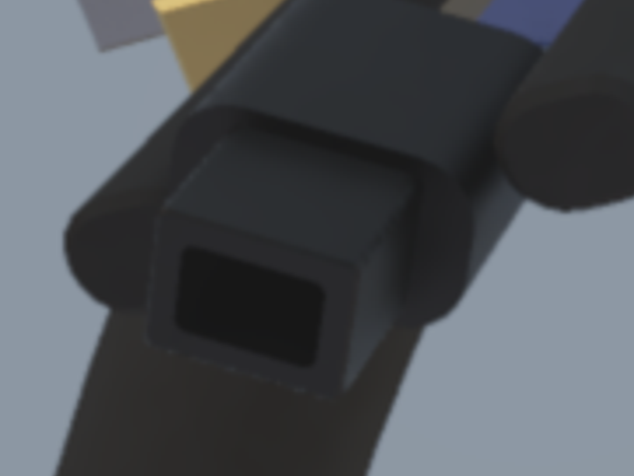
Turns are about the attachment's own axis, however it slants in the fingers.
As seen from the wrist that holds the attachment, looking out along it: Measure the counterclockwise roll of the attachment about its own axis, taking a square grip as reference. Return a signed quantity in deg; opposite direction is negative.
30
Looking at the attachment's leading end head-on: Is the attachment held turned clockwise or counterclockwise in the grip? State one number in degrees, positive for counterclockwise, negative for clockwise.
-30
